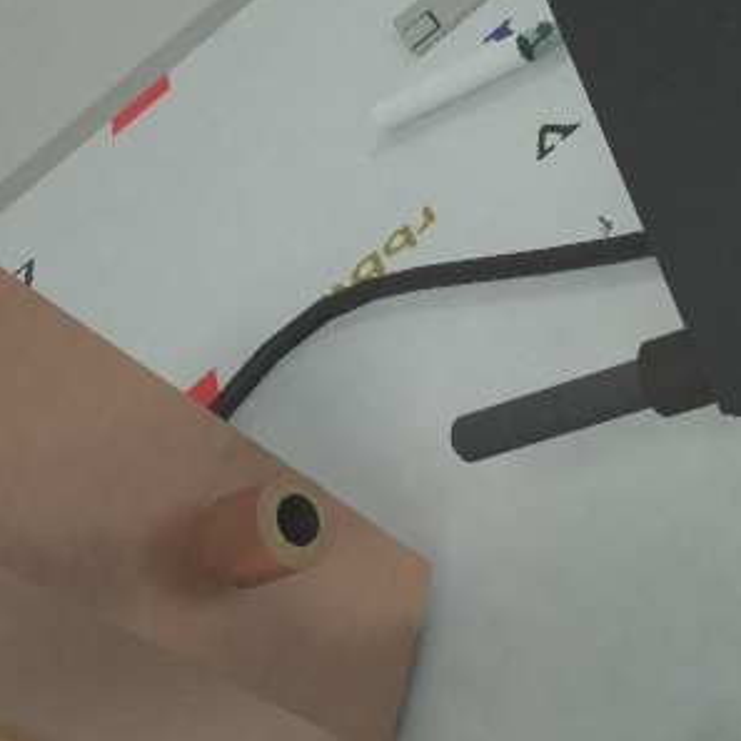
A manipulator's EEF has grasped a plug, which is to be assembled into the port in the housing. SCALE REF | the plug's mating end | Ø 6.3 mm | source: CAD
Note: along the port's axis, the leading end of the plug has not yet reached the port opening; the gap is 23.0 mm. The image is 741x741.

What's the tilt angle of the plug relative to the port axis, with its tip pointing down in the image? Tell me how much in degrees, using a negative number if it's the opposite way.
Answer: -2
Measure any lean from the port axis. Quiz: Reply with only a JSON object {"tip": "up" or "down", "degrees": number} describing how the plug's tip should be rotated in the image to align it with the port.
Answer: {"tip": "down", "degrees": 2}
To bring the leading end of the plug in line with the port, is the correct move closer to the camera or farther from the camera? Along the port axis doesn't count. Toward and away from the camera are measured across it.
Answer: Closer
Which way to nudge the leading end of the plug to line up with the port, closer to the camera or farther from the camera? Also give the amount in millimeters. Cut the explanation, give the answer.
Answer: 8 mm closer
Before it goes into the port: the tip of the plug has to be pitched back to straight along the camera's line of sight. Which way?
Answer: Away from the lens
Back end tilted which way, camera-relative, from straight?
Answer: Away from the camera.
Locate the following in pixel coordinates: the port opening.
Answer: [298, 520]
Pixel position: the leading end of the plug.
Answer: [461, 441]
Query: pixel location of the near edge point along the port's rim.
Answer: [278, 527]
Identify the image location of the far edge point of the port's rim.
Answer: [317, 512]
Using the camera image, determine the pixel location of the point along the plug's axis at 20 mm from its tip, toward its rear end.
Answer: [589, 400]
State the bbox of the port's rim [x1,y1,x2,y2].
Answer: [276, 494, 319, 546]
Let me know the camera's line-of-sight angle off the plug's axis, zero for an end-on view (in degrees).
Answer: 54
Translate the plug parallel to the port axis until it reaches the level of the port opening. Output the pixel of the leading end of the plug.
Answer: [333, 488]
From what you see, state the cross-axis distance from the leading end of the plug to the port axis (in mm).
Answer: 8
